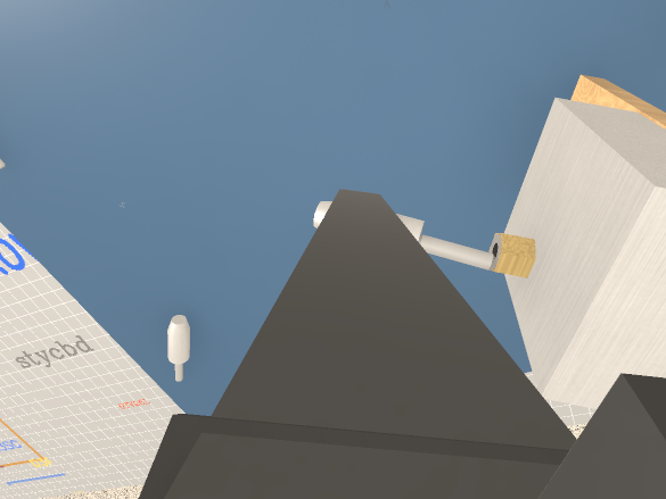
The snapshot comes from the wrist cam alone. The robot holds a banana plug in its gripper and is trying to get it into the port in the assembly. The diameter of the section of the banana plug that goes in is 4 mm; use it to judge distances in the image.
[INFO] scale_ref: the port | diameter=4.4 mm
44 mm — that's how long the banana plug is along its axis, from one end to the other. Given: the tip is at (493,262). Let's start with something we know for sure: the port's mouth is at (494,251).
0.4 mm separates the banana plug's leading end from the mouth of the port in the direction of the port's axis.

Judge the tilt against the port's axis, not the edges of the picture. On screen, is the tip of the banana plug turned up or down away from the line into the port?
down

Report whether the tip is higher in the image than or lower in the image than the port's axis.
Lower

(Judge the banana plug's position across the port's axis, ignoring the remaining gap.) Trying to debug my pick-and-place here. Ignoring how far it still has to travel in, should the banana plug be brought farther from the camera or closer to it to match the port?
Farther

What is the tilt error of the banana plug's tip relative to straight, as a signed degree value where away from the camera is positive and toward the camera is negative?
-8°

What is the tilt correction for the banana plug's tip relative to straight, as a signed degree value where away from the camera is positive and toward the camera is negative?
+8°
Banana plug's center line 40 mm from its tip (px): (333,218)
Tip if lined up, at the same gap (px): (493,251)
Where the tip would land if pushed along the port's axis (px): (494,262)
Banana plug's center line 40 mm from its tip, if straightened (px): (326,230)
